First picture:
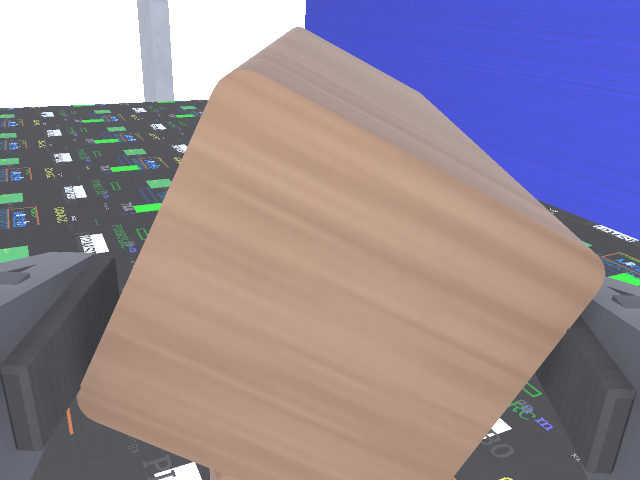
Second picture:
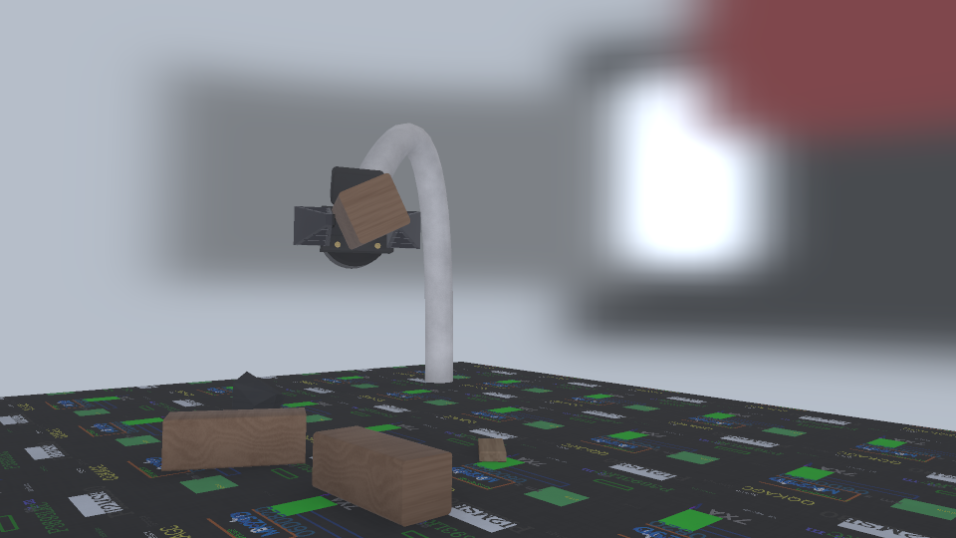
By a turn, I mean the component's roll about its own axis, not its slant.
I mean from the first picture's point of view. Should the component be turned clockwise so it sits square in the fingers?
No

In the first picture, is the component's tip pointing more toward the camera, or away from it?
Away

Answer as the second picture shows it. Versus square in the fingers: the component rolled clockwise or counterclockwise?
Counterclockwise

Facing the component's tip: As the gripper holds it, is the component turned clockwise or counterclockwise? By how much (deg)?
26° counterclockwise
